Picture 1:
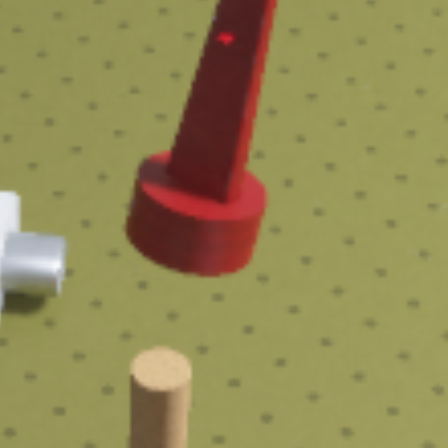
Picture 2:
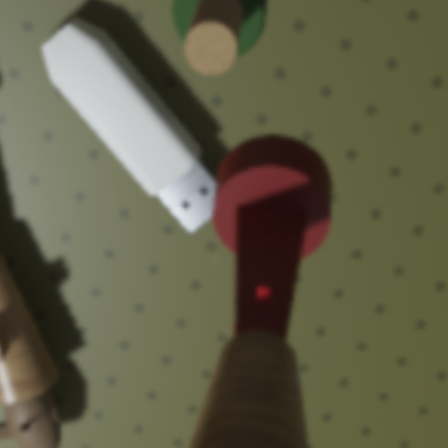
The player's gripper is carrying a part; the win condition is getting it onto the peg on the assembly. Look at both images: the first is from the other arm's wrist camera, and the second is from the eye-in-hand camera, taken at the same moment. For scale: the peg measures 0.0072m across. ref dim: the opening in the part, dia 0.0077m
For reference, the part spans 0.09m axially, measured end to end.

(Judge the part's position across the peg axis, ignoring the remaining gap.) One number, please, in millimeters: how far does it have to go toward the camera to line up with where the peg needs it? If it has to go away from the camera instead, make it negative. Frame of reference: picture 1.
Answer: +20.1 mm
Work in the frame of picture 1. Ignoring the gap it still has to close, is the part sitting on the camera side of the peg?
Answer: No
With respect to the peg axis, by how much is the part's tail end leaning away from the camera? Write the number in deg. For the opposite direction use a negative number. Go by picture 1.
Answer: +10.8
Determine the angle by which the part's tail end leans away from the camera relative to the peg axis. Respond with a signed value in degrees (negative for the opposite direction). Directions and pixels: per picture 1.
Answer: +10.8
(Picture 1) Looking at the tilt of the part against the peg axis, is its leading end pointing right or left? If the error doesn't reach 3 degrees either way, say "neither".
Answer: Left
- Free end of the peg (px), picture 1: (161, 368)
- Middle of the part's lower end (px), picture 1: (188, 241)
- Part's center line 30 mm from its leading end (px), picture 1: (241, 25)
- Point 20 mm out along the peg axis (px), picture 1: (167, 243)
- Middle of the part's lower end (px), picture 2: (274, 184)
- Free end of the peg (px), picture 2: (210, 49)
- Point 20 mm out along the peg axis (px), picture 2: (201, 89)
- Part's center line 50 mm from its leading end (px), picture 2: (252, 424)
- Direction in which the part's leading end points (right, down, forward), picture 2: [0.06, -0.73, 0.68]
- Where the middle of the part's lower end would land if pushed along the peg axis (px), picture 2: (274, 177)
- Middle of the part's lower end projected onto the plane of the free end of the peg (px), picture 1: (187, 259)
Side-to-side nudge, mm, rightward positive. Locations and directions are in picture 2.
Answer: -11.3 mm
